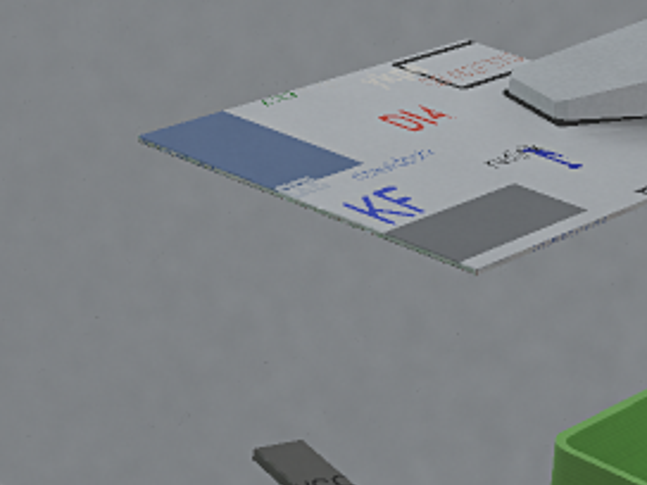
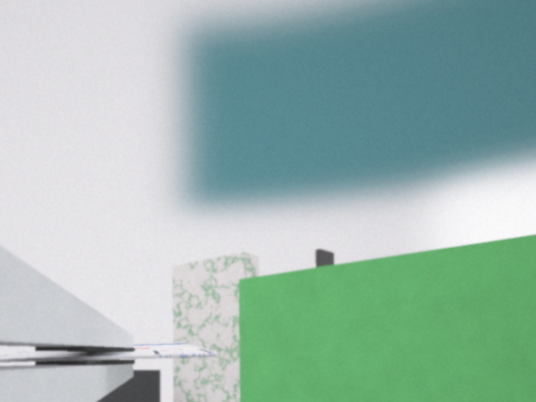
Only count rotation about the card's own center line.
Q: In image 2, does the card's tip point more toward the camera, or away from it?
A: away
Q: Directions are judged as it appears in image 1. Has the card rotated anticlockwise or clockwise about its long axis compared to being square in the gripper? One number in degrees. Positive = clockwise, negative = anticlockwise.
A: 2
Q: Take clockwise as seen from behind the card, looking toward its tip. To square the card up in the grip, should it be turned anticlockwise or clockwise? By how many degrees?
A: 2° clockwise
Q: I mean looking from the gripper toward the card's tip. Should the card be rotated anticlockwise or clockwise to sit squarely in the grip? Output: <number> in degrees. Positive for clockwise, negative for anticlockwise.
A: 2
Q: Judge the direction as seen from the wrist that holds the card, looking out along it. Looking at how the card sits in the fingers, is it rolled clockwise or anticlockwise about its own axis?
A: anticlockwise
